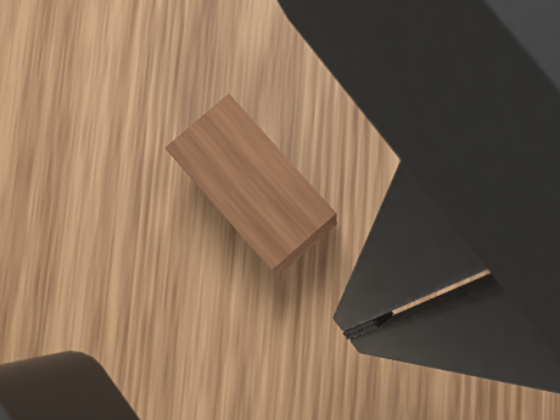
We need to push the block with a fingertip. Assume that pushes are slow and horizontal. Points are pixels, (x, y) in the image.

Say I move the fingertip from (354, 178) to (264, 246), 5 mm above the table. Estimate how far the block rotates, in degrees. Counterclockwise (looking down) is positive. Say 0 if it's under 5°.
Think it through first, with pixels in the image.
In the image, it goes mostly left.
The center of mass is at (257, 189). Projected to the push's height, it's at (263, 195).
The push's line passes below the center of mass.
Pushing left, below the center of mass, turns it clockwise.
Answer: -48
